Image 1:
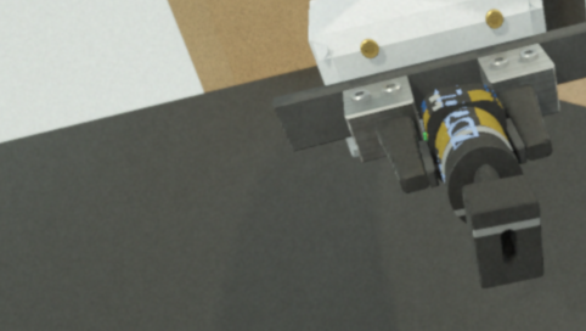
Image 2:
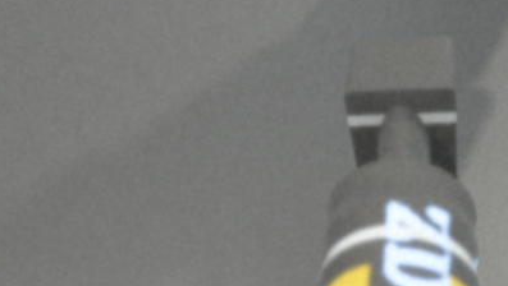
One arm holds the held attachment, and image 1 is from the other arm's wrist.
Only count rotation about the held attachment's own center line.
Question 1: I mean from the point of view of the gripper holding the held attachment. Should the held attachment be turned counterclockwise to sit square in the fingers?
no
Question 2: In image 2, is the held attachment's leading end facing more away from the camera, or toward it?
away
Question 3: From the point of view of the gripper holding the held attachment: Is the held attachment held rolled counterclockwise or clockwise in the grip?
counterclockwise
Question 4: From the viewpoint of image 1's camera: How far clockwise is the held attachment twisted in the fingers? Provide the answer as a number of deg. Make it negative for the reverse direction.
5
